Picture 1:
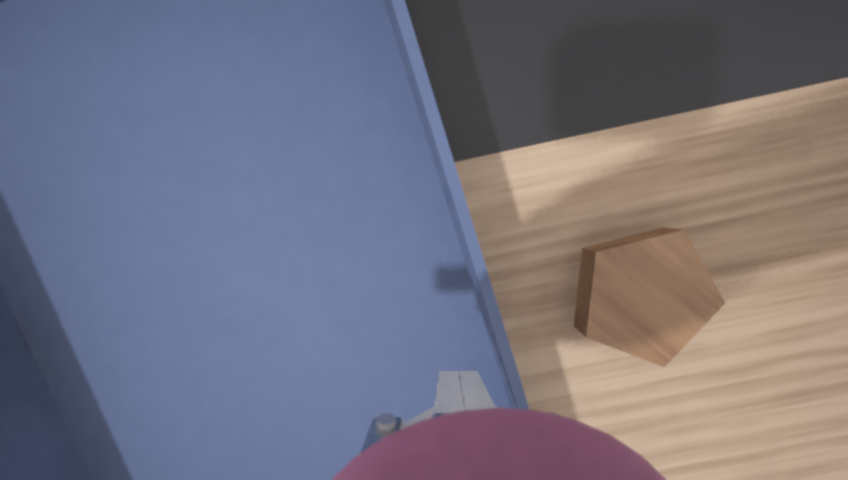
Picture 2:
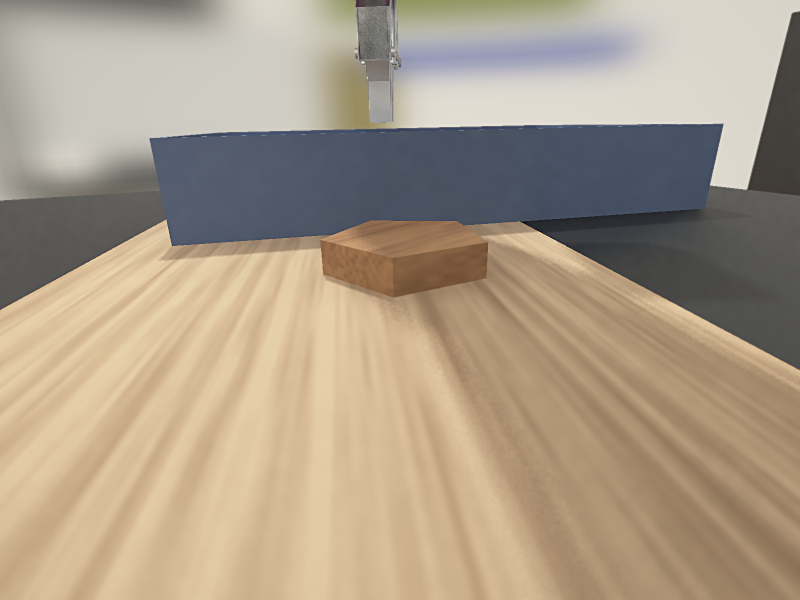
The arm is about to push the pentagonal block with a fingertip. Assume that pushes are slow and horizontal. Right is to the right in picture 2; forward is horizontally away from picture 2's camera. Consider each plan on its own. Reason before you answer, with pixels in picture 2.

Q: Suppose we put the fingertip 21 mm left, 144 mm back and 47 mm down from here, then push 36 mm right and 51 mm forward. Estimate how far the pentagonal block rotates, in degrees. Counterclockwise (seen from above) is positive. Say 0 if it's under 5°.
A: Center of mass: [405, 251]
Path: [290, 308] to [416, 254]
Looking along the push, its line passes 6 mm right of the center of mass.
Pushing on the right turns it counterclockwise.
Answer: 22

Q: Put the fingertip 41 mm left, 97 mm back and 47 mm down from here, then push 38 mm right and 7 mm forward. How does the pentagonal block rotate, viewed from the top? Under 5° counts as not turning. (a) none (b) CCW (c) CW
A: Center of mass: [405, 251]
Path: [265, 261] to [369, 254]
The line of the push goes through the center of mass.
That leaves almost no lever to turn it.
Answer: a

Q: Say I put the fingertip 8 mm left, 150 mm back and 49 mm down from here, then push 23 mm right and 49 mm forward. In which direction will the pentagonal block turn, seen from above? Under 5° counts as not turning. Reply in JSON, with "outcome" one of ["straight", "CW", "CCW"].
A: Center of mass: [405, 251]
Path: [337, 323] to [419, 266]
Looking along the push, its line passes 9 mm right of the center of mass.
Pushing on the right turns it counterclockwise.
Answer: {"outcome": "CCW"}
